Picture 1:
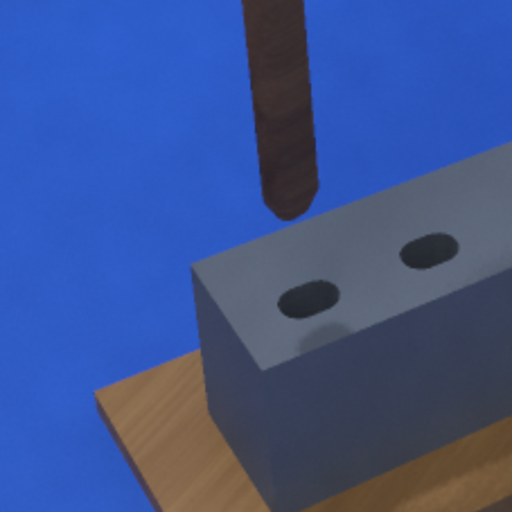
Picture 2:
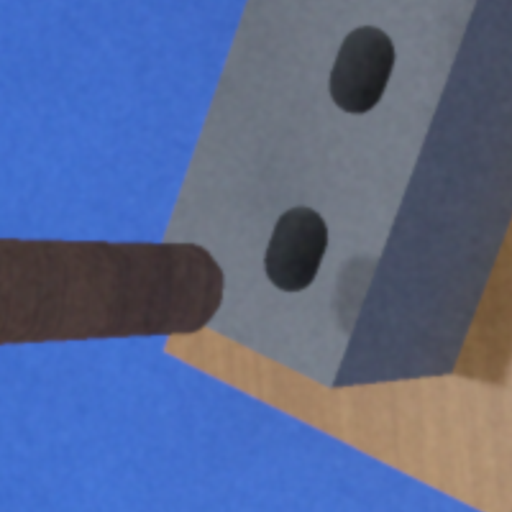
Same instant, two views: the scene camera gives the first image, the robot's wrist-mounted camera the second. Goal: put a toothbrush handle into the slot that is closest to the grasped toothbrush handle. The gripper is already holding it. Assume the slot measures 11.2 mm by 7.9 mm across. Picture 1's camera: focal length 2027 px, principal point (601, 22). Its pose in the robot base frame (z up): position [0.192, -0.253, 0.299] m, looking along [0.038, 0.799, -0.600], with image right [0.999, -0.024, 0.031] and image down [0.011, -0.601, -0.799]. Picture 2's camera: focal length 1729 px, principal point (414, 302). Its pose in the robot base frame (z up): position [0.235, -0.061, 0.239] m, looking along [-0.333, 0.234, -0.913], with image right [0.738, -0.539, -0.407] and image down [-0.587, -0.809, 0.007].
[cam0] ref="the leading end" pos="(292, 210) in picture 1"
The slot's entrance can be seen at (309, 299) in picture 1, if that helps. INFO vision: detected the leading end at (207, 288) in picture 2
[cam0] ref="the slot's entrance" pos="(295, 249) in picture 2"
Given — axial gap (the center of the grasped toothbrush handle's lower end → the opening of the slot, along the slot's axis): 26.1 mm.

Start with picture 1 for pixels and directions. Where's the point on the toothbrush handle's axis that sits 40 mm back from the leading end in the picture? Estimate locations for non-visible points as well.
(274, 17)

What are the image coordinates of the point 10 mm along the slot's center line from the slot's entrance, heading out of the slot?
(305, 257)

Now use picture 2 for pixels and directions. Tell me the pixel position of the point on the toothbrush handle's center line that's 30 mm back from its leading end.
(46, 291)

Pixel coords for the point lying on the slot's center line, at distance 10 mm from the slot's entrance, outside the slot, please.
(257, 247)

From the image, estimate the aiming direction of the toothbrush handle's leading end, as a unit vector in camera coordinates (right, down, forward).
[0.41, -0.02, 0.91]

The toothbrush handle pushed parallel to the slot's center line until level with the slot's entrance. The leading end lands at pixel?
(314, 288)

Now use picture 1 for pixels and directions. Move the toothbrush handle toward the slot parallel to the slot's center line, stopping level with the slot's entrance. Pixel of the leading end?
(301, 322)

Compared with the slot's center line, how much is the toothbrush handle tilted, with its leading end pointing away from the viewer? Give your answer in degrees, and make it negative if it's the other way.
0

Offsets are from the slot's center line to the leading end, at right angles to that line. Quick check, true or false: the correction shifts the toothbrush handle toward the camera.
False

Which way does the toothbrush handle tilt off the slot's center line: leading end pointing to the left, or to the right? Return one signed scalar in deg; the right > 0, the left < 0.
1

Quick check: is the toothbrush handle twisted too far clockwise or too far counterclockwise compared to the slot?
counterclockwise

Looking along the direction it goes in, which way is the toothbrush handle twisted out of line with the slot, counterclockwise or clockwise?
It's twisted 15° counterclockwise out of line.

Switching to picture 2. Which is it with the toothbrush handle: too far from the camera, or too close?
Too close to the camera, 2.8 mm.

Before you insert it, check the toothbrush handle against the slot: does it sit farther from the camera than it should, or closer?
Closer
